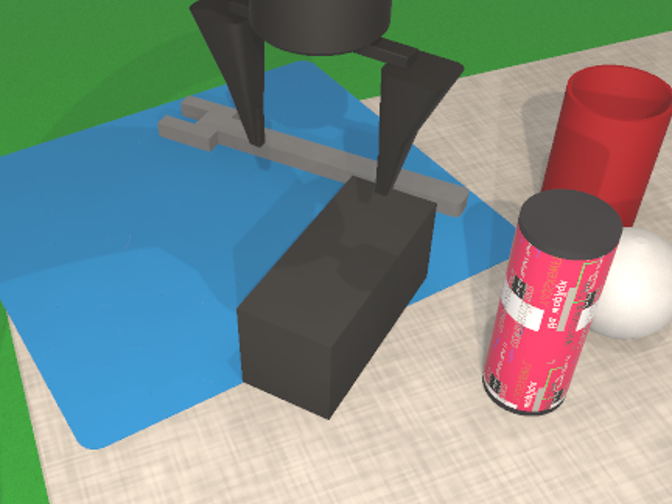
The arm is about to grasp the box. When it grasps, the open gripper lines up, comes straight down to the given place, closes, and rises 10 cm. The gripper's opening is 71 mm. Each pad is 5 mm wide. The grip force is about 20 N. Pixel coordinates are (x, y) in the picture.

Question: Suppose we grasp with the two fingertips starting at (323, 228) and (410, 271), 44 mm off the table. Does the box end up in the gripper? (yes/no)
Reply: yes
